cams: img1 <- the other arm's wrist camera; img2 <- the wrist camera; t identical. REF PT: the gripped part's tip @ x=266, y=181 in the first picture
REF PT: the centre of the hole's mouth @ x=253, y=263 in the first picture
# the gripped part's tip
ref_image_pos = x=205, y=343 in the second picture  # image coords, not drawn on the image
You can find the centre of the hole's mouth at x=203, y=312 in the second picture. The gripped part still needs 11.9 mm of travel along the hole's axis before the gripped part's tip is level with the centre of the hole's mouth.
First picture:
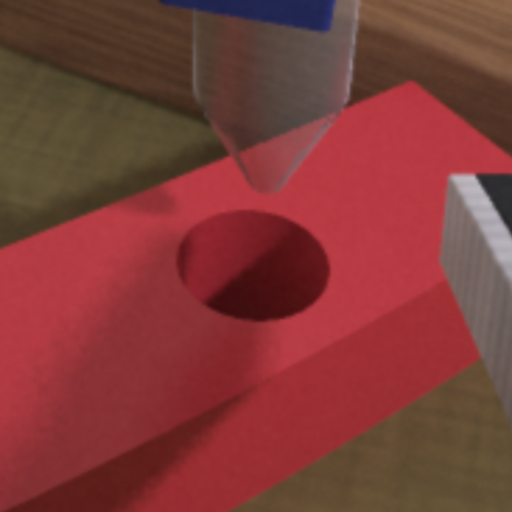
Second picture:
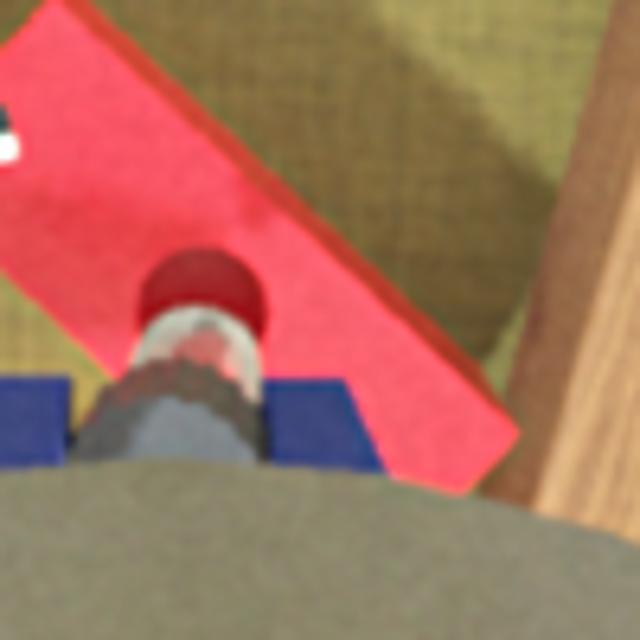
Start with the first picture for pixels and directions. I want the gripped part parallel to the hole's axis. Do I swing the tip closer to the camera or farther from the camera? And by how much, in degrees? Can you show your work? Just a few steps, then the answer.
If it were straight, the gripped part would be seen about 49° from end-on
It's seen about 43° from end-on
Its tail end leans 49 - 43 = 6° closer to the camera, so its tip points farther from the camera
So: Closer, 6°
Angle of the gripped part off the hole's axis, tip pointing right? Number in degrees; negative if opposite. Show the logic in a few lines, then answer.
Tip at x=266, y=181
10 mm back along its center line: x=270, y=108
If it were straight, that would be at x=277, y=102
The difference has a component of 6.6 px left
At about 10.53 px/mm, that's 6.6 / 10.53 = 0.6 mm
Its tail end leans asin(0.6 / 10) = 3° that way, so its tip points right
So: 3
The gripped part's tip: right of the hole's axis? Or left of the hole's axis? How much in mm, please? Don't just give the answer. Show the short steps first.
Tip at x=266, y=181, hole at x=253, y=263
Gap along the axis ≈ 11.9 mm
Pushed straight in, it lands at x=253, y=262
Its miss has a component of 0.2 px right
Scale that way ≈ 9.26 px/mm
Offset = 0.2 / 9.26 = 0.0 mm
So: 0.0 mm
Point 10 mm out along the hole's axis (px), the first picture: x=263, y=195
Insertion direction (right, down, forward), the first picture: [-0.07, 0.80, 0.60]
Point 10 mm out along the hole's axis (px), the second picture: x=205, y=338
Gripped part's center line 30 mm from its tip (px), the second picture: x=182, y=425
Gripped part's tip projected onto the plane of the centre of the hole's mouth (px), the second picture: x=203, y=312
